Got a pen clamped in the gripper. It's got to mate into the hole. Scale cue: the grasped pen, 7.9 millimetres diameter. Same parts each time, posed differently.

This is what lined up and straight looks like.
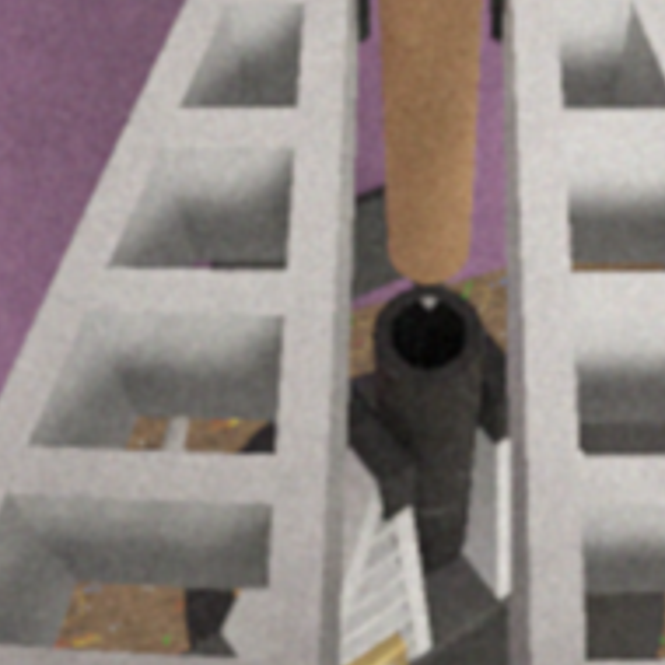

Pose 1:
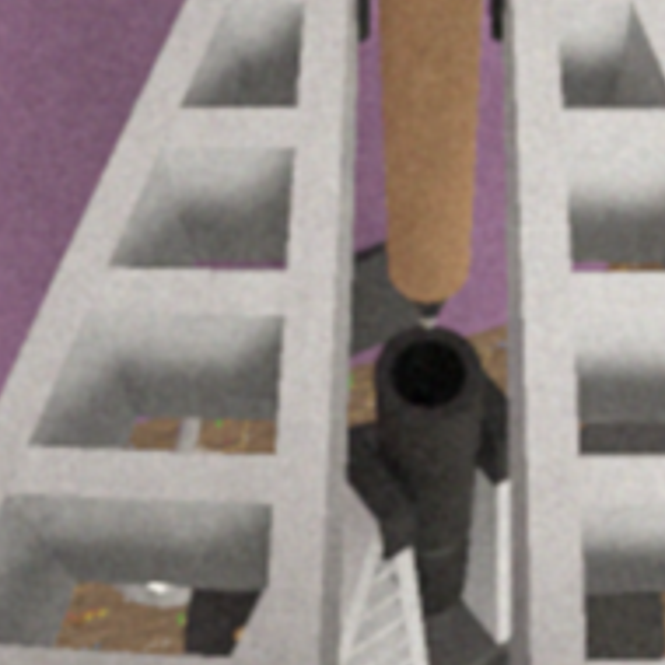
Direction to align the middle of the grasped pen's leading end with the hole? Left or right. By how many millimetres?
Right, 0.1 mm
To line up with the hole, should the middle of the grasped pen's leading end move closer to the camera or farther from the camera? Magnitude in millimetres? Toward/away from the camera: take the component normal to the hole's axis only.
Farther, 0.1 mm
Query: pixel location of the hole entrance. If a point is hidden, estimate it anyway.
(428, 373)
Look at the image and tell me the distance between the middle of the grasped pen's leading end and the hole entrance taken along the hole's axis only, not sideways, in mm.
12.7 mm

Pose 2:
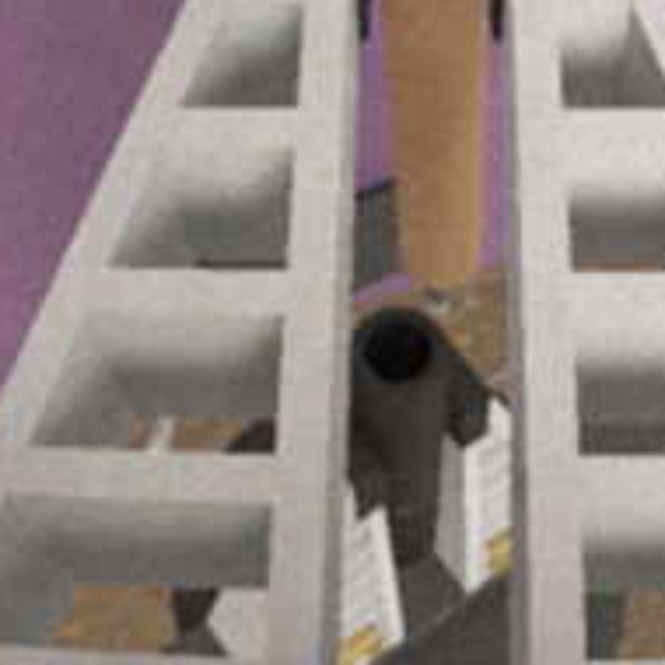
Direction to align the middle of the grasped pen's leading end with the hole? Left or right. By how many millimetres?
Left, 4.8 mm
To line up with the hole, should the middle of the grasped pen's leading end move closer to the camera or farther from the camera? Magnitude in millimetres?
Farther, 5.6 mm
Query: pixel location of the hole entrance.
(398, 351)
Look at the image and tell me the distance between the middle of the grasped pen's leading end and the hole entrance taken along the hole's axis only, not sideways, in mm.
25.1 mm

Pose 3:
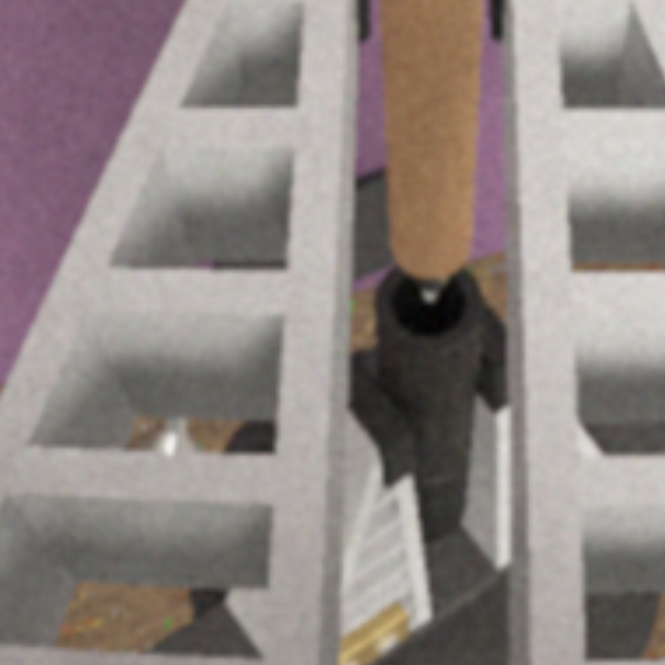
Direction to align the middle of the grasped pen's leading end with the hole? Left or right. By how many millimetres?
Left, 0.2 mm
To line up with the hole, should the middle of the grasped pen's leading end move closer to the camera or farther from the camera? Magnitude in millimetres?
Farther, 4.3 mm
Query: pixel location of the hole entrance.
(428, 303)
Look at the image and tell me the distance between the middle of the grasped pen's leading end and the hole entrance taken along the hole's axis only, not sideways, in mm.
11.2 mm

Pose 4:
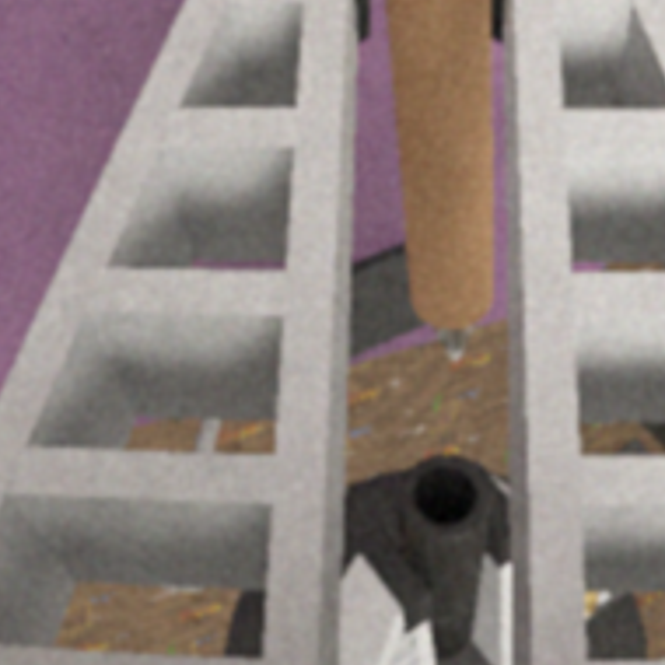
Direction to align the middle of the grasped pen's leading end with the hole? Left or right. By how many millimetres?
Left, 0.4 mm
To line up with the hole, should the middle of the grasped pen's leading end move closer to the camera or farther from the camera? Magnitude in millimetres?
Farther, 1.8 mm
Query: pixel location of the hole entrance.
(445, 496)
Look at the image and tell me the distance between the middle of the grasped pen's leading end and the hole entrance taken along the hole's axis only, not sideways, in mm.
52.9 mm

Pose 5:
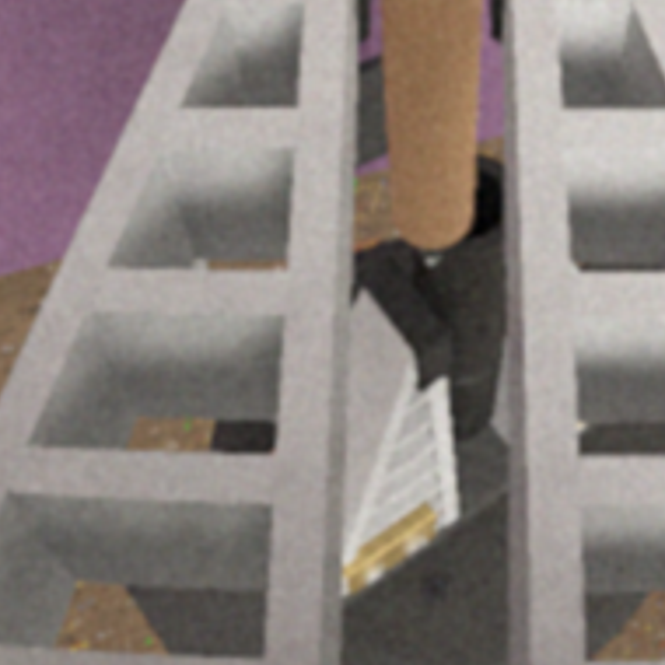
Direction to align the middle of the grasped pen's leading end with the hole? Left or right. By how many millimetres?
Right, 3.7 mm
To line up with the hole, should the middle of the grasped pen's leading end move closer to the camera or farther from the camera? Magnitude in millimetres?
Farther, 7.2 mm
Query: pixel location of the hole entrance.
(468, 202)
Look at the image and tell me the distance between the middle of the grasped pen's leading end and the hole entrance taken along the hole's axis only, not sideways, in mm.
0.4 mm

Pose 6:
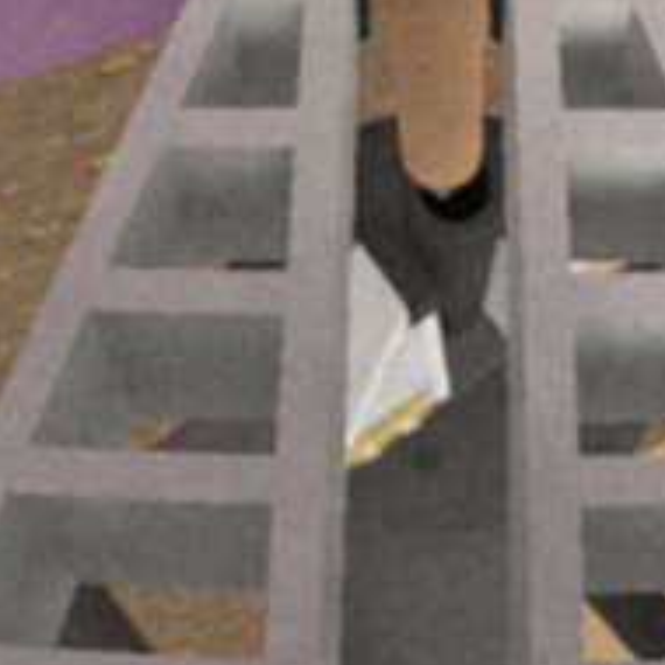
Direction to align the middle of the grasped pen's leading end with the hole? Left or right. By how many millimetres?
Right, 1.7 mm
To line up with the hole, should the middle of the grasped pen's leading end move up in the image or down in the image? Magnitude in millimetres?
Up, 3.2 mm
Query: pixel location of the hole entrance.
(455, 187)
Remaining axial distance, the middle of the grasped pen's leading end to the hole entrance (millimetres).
Unclear when looking along the axis: about 5 to 25 mm. A side view would help.

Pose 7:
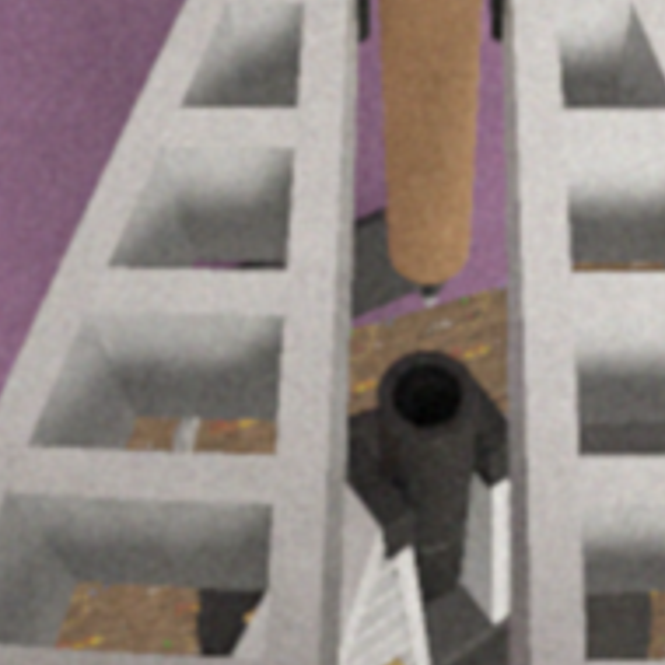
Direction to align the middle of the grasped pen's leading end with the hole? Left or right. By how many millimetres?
Left, 0.1 mm
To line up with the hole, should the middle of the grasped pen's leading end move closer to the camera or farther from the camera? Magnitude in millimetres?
Closer, 0.1 mm
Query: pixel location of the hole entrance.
(427, 395)
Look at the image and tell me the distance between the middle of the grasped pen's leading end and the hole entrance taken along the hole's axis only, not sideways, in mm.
27.0 mm
